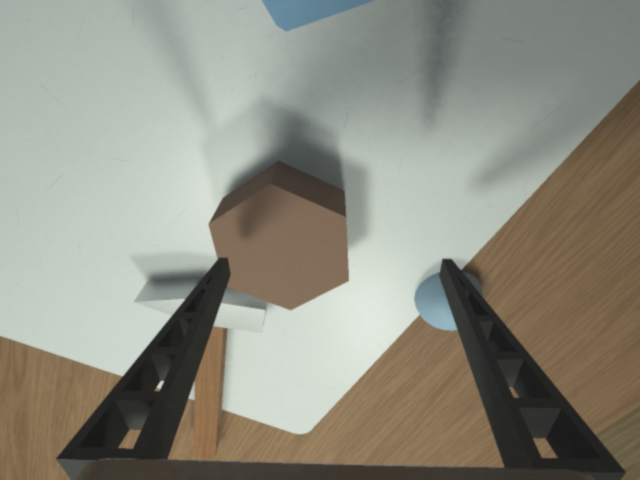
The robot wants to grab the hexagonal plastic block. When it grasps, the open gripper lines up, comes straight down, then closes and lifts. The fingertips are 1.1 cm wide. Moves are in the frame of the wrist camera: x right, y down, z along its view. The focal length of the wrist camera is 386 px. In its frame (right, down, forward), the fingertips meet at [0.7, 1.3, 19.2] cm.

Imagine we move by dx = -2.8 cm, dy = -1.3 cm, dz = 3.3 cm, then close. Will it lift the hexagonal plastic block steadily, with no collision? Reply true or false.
true

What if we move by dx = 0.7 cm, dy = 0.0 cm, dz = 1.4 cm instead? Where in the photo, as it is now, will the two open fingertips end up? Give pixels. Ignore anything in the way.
[249, 264] and [446, 265]

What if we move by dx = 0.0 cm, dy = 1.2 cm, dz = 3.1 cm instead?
[241, 283] and [423, 284]

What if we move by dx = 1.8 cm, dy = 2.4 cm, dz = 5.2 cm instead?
[277, 298] and [443, 300]

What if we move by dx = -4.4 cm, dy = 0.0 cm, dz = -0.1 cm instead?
[141, 266] and [351, 267]
